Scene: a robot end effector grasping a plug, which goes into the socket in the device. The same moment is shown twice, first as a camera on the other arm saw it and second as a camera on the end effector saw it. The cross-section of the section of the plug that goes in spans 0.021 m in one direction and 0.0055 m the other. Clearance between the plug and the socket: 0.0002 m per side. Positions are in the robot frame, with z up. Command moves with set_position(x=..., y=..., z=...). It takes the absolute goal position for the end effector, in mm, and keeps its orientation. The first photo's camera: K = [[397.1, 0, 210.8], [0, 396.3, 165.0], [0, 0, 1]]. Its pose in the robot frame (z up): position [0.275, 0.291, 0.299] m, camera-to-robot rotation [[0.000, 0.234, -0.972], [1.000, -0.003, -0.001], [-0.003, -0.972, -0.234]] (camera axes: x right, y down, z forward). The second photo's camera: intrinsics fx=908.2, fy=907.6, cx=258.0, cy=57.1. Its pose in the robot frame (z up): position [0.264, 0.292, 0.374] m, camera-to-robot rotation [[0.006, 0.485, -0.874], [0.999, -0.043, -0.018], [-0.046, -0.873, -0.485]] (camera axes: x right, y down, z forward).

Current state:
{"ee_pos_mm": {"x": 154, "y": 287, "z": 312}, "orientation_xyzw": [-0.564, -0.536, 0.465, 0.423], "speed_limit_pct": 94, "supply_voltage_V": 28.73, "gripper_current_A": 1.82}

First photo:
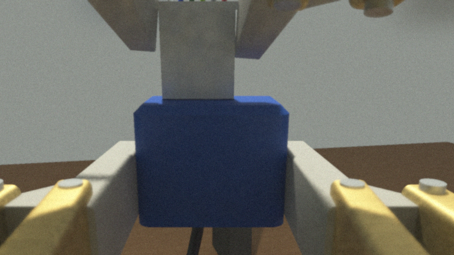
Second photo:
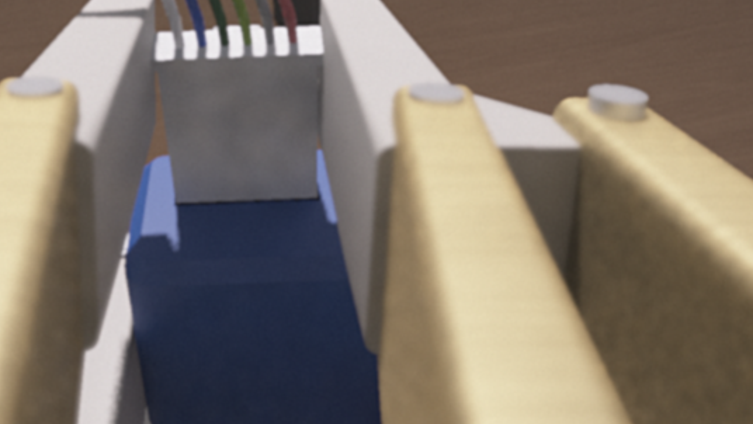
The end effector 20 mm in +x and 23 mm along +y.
set_position(x=174, y=310, z=312)
